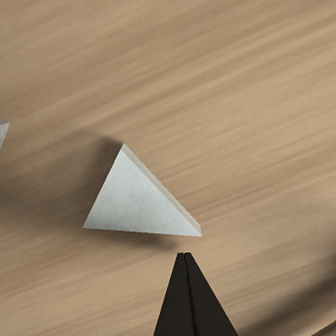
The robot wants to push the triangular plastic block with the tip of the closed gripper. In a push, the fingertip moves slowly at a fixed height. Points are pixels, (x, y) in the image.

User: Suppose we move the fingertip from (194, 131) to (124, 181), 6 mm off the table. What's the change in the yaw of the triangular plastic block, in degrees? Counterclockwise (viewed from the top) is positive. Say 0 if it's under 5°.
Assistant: 32
